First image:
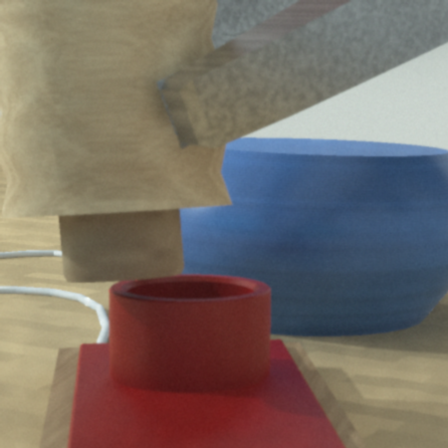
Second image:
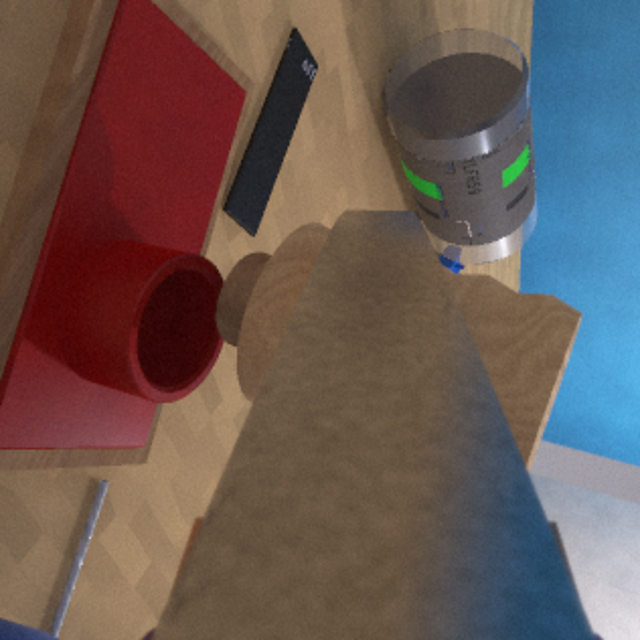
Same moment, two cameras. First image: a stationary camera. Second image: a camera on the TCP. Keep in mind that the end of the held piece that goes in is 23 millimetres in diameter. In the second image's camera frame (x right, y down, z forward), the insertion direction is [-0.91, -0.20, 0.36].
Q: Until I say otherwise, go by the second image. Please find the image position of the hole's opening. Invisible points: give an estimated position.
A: (183, 329)

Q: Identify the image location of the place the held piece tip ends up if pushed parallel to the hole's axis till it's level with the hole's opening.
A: (230, 294)

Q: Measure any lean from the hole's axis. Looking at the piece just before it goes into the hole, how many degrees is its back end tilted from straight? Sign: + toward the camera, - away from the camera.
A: -4°

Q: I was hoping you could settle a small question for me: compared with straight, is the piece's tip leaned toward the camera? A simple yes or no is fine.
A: Yes

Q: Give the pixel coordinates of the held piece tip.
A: (244, 297)

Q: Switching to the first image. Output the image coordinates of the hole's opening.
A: (191, 286)

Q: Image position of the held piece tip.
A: (125, 277)

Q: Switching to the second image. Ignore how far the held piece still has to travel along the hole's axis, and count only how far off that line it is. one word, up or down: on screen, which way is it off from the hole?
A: up

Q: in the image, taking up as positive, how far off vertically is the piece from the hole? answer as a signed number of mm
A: +10.2 mm

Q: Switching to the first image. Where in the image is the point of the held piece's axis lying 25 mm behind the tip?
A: (114, 151)

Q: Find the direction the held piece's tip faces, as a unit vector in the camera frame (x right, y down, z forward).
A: [0.05, 0.99, 0.09]

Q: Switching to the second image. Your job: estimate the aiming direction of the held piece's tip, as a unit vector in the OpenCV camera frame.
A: [-0.90, -0.31, 0.31]

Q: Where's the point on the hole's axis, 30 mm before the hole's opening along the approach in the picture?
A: (304, 360)

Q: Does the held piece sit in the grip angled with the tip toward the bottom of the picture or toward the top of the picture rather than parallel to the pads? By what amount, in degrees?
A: 7° up

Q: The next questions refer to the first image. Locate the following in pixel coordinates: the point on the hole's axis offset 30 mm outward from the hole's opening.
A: (191, 144)

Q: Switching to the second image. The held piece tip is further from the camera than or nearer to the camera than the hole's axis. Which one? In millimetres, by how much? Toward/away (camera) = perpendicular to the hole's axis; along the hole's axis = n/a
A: 13.8 mm further

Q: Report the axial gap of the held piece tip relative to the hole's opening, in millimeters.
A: 4.0

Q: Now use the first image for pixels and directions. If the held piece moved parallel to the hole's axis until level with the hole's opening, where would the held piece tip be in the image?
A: (125, 297)

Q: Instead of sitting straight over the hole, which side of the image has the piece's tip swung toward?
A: Right

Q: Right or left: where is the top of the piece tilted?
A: left

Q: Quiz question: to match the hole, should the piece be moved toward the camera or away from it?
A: Away from it

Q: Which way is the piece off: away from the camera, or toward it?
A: toward
